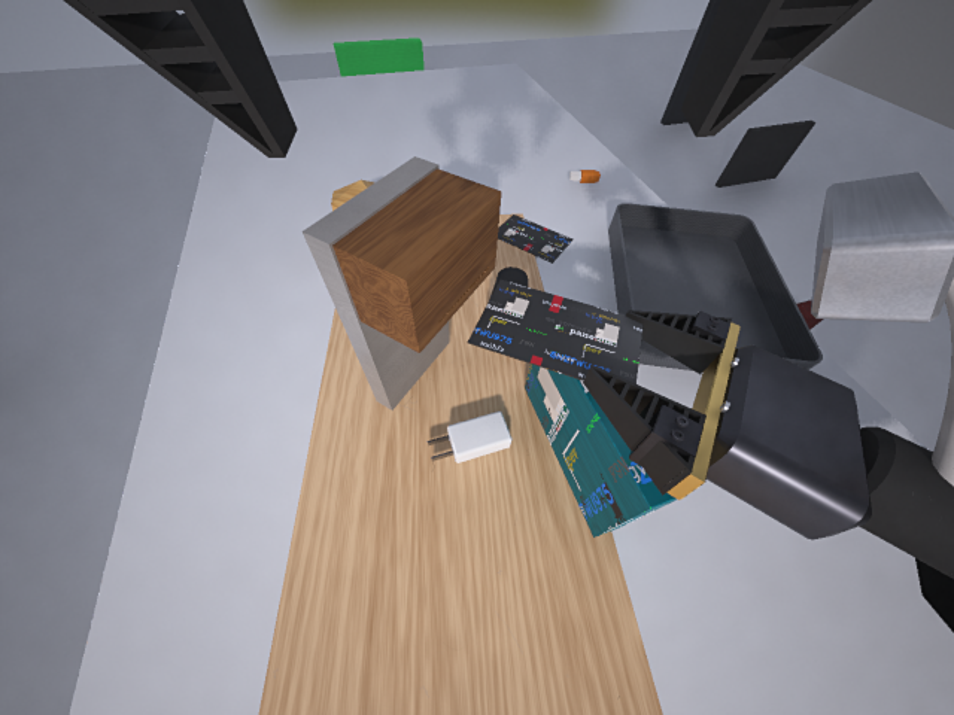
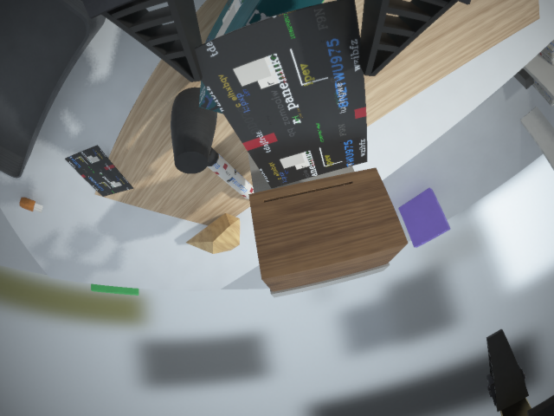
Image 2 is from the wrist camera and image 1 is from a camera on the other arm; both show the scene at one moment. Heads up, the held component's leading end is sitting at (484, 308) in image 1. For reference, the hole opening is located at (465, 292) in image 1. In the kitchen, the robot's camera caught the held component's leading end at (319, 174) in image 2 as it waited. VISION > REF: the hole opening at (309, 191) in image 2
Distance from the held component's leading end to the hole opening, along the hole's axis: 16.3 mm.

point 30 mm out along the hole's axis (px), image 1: (510, 313)
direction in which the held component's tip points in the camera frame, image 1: [-0.93, -0.31, 0.18]
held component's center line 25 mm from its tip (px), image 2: (310, 144)
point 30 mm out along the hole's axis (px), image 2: (308, 159)
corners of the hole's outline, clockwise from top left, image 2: (265, 199), (350, 181), (351, 183), (265, 201)
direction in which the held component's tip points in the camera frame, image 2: [0.30, 0.43, 0.85]
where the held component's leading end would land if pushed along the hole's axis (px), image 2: (318, 190)
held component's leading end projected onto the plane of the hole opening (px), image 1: (460, 297)
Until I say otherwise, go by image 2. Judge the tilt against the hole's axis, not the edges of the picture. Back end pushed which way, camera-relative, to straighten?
Away from the camera.
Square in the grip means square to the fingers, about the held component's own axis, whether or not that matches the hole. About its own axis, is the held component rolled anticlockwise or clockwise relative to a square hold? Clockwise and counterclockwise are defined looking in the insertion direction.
anticlockwise
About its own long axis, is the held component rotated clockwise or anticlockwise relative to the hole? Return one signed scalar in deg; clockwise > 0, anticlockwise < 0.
3
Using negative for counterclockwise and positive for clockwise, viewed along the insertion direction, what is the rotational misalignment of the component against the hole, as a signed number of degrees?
+3°
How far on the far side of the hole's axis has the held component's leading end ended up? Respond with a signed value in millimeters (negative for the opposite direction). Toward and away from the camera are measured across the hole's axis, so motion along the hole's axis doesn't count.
0.7
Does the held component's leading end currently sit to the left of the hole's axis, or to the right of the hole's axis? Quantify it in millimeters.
5.6 mm right
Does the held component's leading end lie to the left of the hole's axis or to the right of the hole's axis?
right
